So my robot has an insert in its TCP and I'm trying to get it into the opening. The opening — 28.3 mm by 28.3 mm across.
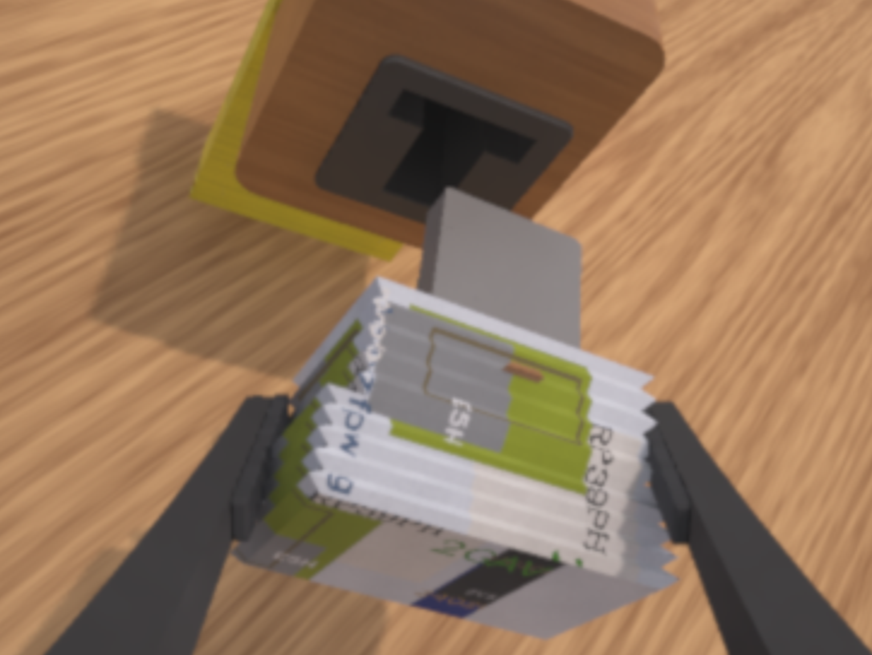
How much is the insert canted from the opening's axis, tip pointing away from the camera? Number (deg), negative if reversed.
-1
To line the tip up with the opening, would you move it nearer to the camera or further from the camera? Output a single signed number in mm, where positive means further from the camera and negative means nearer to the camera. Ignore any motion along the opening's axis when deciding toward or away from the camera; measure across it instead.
-6.0
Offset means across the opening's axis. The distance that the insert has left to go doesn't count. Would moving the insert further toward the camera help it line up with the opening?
Yes
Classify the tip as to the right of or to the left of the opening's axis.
right
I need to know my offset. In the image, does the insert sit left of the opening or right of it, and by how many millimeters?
Right of it, 8.5 mm
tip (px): [479, 250]
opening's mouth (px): [439, 160]
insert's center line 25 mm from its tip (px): [468, 365]
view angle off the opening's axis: 47°
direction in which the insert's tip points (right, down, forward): [0.08, -0.75, 0.66]
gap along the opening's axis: 17.5 mm
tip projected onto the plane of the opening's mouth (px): [481, 182]
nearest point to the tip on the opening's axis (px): [435, 228]
